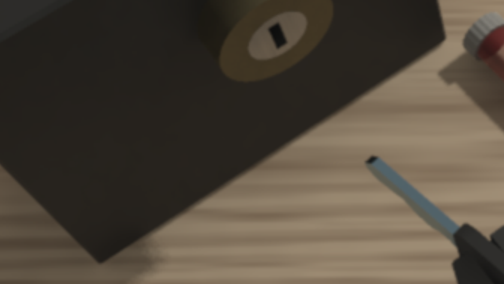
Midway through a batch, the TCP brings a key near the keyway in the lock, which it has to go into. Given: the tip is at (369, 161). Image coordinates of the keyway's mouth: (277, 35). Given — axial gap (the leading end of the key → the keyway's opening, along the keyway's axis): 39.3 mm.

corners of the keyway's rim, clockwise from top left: (267, 28), (278, 21), (287, 42), (277, 49)
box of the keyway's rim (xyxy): [267, 21, 287, 49]
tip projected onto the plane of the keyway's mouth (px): (274, 37)
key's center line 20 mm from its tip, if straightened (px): (421, 229)
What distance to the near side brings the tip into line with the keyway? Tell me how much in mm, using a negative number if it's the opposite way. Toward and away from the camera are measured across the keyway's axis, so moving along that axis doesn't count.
-0.1
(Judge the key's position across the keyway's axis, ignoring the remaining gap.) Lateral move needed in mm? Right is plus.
0.8 mm
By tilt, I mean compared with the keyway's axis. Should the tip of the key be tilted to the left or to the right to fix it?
The tip should be tilted to the right.
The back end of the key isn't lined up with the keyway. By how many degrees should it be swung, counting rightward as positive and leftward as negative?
-10.7°
